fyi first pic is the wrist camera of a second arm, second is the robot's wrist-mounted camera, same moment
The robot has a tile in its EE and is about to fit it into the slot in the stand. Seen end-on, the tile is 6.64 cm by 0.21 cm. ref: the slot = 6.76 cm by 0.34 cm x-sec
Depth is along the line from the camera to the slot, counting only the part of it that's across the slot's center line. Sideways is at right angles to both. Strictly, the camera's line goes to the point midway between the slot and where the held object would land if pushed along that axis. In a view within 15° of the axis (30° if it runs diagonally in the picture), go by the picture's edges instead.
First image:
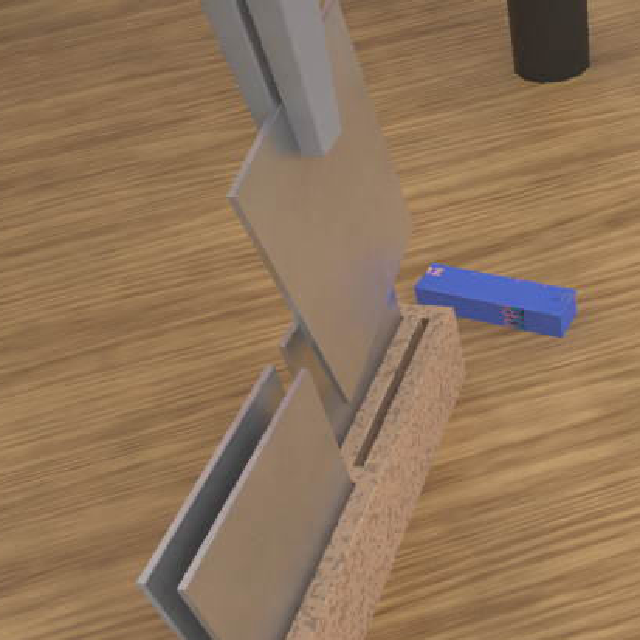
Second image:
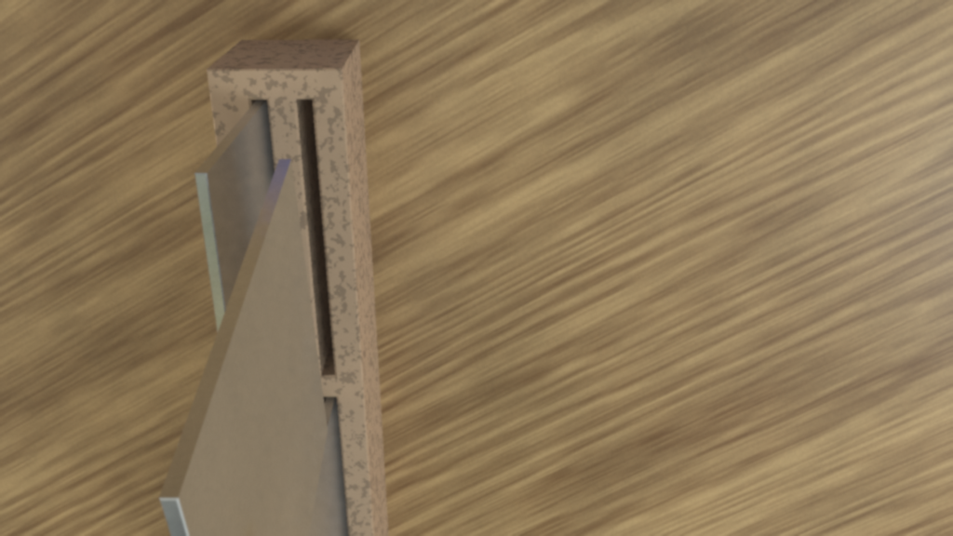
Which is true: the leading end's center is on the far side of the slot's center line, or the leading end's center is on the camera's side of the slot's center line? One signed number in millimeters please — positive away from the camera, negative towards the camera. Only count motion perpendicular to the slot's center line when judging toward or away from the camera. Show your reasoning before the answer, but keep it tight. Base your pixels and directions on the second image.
The second image: leading end at (306, 308), slot at (316, 247)
The first image: leading end at (380, 310), slot at (393, 385)
Let g be the gap along the axis, d the offset away from the second image's camera, and s the offset to the right in the second image
s ≈ 2.4 mm
In the second image it looks 11.8 mm out along the axis: 0.43 g + 0.9 d - 0.01 s = 11.8
In the first image it looks 21.8 mm out along the axis: 0.75 g - 0.4 d - 0.53 s = 21.8
Solving: g = 30.1 mm, d = -1.2 mm
=> -1.2
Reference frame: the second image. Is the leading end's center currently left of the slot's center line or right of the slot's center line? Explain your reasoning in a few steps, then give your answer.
Leading end at (306, 308), slot at (316, 247)
Gap along the axis ≈ 30.2 mm
Pushed straight in, it lands at (328, 246)
Its miss has a component of 10.9 px right
Scale that way ≈ 4.51 px/mm
Offset = 10.9 / 4.51 = 2.4 mm
=> right
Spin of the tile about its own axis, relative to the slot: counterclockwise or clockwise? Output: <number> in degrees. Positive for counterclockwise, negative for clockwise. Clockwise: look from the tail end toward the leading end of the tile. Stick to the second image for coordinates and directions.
0
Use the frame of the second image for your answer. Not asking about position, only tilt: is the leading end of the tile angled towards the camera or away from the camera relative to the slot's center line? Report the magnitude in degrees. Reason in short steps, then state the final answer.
Leading end at (306, 308)
50 mm back along its center line: (256, 514)
If it were straight, that would be at (248, 467)
The difference has a component of 46.7 px away from the camera
At about 5.38 px/mm, that's 46.7 / 5.38 = 8.7 mm
Its tail end leans asin(8.7 / 50) = 10° that way, so its leading end points towards the camera
=> 10° towards
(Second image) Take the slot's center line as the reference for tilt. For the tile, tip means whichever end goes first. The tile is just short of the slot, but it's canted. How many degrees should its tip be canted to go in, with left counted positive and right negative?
-4°
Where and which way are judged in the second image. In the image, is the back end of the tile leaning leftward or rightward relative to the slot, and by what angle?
Rightward, 4°
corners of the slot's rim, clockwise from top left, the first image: (420, 316), (429, 317), (362, 465), (351, 464)
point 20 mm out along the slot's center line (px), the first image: (379, 337)
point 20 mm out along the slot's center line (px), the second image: (301, 286)
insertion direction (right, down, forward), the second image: [0.00, -0.42, 0.91]
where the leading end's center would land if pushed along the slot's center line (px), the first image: (402, 385)
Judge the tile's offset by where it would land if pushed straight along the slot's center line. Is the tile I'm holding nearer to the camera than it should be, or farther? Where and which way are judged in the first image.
It's nearer than it should be.
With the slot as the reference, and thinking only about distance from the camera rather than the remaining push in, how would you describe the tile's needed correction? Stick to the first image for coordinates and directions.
Further from the camera
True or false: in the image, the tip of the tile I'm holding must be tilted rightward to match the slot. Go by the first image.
False
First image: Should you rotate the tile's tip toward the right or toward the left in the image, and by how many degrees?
Toward the left, 5°
